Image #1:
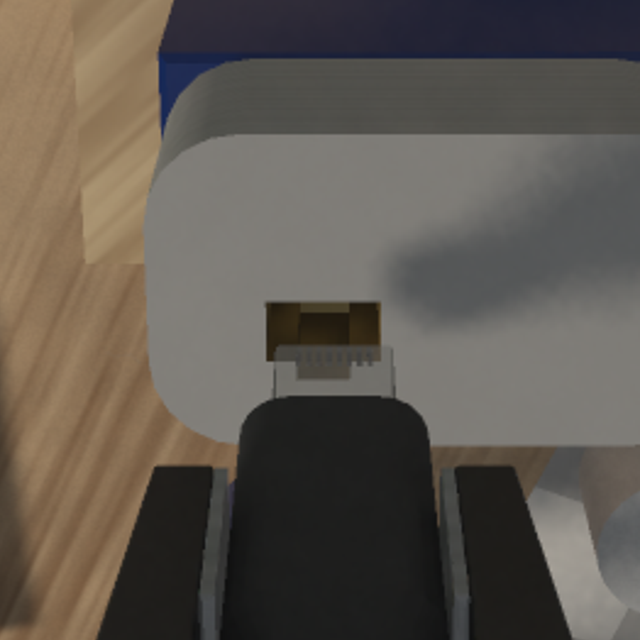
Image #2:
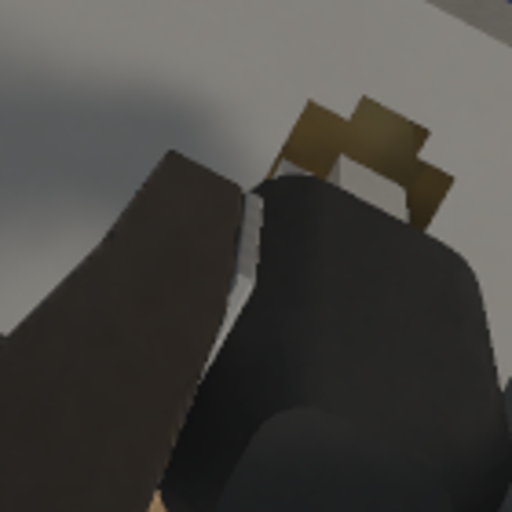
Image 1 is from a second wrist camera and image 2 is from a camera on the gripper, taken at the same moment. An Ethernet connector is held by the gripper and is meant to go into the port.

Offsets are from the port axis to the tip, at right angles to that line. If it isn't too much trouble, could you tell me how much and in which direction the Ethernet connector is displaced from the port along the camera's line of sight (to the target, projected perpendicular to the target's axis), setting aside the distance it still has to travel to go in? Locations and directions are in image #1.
1.8 mm toward the camera

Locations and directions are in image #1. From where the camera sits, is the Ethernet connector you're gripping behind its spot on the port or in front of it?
In front

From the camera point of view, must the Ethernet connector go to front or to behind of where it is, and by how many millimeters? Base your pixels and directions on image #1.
To behind, 1.8 mm

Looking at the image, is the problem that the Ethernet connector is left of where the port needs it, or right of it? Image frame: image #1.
It's right of it.

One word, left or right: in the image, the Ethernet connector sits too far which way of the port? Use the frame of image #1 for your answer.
right
